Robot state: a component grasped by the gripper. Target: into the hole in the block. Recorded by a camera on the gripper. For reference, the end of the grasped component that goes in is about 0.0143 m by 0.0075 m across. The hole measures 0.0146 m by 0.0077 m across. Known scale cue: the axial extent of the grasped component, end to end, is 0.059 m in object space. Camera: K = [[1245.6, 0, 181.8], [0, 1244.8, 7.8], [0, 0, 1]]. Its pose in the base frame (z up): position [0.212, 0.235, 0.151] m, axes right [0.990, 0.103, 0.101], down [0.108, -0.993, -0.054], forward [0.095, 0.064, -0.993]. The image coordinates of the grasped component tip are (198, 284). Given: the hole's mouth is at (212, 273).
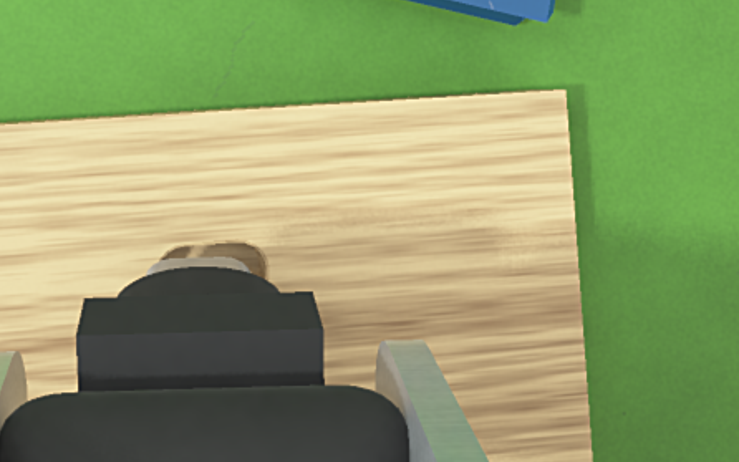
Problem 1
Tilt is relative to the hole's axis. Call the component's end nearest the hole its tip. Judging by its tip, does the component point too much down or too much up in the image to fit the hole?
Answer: up
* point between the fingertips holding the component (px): (201, 405)
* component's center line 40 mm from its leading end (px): (202, 426)
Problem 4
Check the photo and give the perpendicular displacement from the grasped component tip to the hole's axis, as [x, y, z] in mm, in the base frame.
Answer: [2.5, 0.7, 0.0]
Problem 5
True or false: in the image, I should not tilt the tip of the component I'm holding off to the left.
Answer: False
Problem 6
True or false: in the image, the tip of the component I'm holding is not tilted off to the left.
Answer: True
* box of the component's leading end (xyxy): [146, 257, 250, 310]
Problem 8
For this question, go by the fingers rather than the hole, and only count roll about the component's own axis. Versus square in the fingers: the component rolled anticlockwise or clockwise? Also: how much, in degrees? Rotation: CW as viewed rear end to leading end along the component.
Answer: 0°
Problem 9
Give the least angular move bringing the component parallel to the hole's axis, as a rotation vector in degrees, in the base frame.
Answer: [-11, 5, 0]
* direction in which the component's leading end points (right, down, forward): [0.00, -0.13, 0.99]
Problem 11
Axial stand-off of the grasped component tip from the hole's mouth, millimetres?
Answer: Hard to tell when looking along the axis: roughly 0 to 13 mm. A side view would help.
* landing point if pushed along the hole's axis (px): (193, 277)
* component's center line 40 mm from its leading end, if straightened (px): (244, 352)
